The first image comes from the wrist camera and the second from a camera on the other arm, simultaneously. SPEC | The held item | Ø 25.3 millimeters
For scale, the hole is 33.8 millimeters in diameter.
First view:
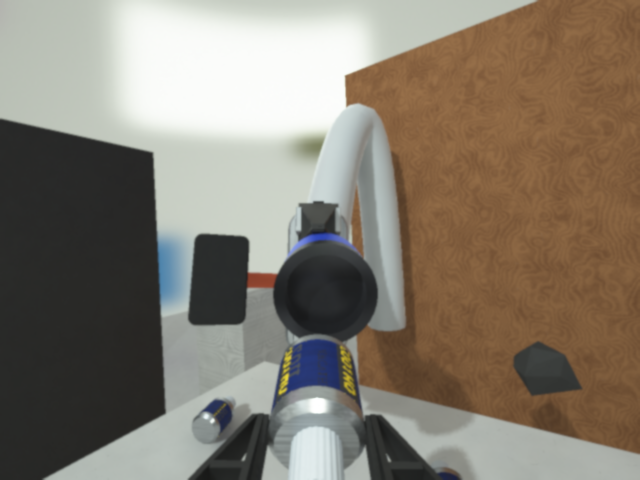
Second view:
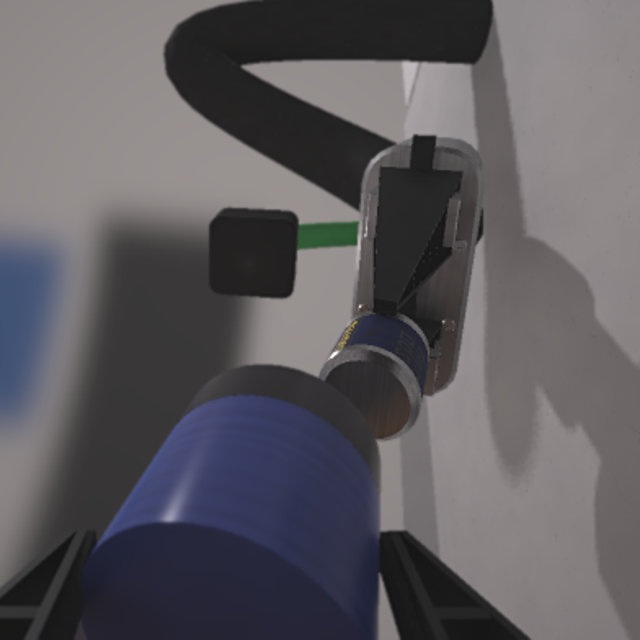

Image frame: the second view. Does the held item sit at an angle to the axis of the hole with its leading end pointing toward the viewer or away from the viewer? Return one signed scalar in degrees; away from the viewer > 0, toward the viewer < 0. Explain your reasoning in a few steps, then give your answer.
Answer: Leading end at (364, 400)
30 mm back along its center line: (385, 346)
If it were straight, that would be at (369, 344)
The difference has a component of 1.8 px toward the viewer
At about 3.01 px/mm, that's 1.8 / 3.01 = 0.6 mm
Its tail end leans asin(0.6 / 30) = 1° that way, so its leading end points away from the viewer
=> 1
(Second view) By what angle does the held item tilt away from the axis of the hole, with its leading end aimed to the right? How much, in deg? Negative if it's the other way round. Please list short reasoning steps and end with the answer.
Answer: Leading end at (364, 400)
30 mm back along its center line: (385, 346)
If it were straight, that would be at (369, 344)
The difference has a component of 16.3 px to the right
At about 3.47 px/mm, that's 16.3 / 3.47 = 4.7 mm
Its tail end leans asin(4.7 / 30) = 9° that way, so its leading end points to the left
=> -9
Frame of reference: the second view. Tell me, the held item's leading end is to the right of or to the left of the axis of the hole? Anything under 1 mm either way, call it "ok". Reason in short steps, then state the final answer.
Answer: Leading end at (364, 400), hole at (277, 454)
Gap along the axis ≈ 21.2 mm
Pushed straight in, it lands at (360, 458)
Its miss has a component of 83.0 px to the right
Scale that way ≈ 4.91 px/mm
Offset = 83.0 / 4.91 = 16.9 mm
=> right
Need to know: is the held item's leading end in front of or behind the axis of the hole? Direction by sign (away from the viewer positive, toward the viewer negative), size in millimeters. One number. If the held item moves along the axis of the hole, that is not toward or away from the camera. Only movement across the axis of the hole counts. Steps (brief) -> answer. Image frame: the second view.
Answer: The second view: leading end at (364, 400), hole at (277, 454)
The first view: leading end at (317, 362), hole at (325, 295)
Let g be the gap along the axis, d the offset away from the second view's camera, and s the offset to the right in the second view
s ≈ 16.9 mm
In the second view it looks 19.0 mm out along the axis: 0.65 g - 0.75 d + 0.09 s = 19.0
In the first view it looks -4.6 mm across the axis (right is positive): 1.0 d + 0.02 s = -4.6
Solving: g = 21.2 mm, d = -4.9 mm
=> -4.9
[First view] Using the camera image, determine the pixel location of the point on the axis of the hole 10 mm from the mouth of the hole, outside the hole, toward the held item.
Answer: (326, 303)
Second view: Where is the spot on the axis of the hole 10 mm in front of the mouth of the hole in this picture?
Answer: (286, 426)
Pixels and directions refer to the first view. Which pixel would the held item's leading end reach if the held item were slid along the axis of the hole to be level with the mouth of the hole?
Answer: (317, 335)
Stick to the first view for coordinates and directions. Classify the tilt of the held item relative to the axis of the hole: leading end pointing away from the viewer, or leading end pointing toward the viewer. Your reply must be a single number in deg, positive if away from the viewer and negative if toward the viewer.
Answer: -9
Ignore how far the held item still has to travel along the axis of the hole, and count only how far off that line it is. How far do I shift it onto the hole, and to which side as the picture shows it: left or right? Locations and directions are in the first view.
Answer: 3.8 mm to the right
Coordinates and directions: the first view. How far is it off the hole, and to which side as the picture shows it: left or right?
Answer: 3.8 mm to the left
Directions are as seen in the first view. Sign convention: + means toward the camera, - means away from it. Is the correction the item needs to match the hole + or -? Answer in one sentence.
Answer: The correction is +.
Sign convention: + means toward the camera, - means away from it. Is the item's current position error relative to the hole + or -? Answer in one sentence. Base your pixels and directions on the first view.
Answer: The error is -.
